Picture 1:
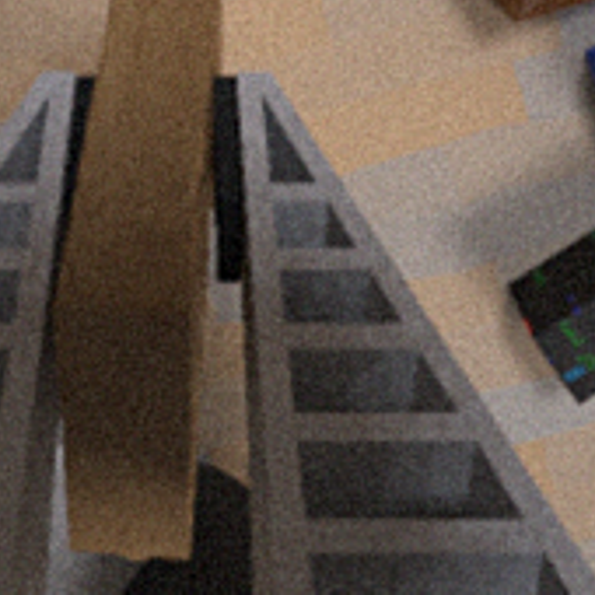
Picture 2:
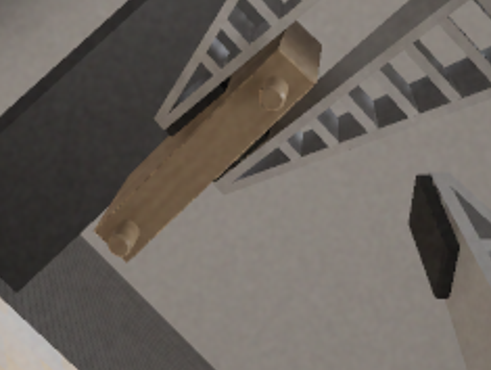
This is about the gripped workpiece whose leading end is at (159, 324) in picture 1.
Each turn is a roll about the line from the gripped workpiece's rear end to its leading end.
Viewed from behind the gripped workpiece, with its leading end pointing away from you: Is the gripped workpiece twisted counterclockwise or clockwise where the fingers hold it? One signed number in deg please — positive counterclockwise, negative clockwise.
-4
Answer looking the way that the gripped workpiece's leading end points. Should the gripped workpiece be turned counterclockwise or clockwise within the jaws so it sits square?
counterclockwise
